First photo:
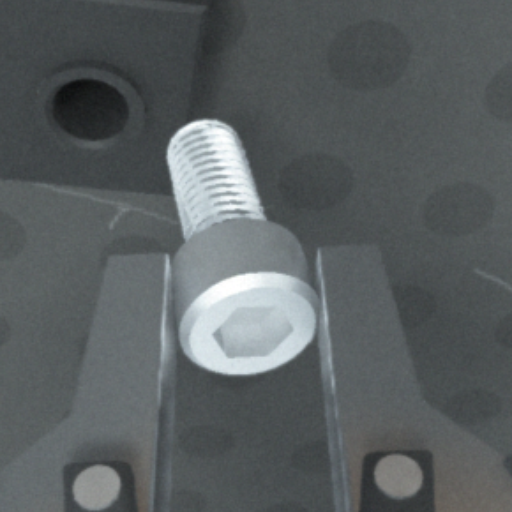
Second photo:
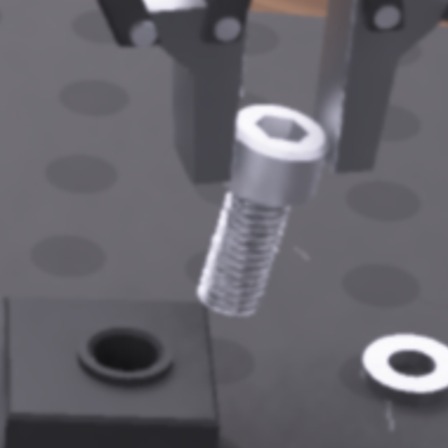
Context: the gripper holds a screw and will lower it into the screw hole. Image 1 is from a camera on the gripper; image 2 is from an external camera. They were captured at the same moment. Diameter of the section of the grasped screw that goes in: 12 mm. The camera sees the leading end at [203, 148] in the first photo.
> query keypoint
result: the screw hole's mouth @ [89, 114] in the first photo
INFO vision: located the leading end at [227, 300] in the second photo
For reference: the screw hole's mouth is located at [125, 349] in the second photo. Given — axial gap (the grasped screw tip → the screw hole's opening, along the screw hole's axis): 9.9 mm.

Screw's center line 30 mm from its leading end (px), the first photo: [240, 283]
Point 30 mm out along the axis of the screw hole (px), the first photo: [67, 240]
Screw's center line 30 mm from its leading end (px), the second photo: [269, 168]
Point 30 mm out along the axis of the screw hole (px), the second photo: [136, 220]
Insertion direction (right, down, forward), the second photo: [0.03, 0.81, 0.59]
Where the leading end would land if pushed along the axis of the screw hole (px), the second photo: [222, 343]
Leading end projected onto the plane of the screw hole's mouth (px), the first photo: [204, 110]

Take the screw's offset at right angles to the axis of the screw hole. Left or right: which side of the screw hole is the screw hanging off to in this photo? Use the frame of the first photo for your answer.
right

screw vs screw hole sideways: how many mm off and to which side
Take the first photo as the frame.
18.7 mm, right

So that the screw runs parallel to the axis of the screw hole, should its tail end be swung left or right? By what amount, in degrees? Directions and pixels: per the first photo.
Left, 10°

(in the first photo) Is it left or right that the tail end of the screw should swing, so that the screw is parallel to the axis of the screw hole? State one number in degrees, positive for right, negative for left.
-10

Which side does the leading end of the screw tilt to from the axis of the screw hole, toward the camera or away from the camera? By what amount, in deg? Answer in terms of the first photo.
Away, 2°

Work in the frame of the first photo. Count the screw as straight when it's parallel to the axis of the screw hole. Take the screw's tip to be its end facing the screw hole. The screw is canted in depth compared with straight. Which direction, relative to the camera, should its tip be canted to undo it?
Toward the camera

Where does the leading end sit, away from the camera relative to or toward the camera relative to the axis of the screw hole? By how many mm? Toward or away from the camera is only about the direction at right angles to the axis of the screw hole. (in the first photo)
Toward, 3.2 mm

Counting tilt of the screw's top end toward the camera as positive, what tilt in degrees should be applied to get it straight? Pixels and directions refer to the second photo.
4°

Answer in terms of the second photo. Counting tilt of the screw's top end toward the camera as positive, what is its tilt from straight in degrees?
-4°
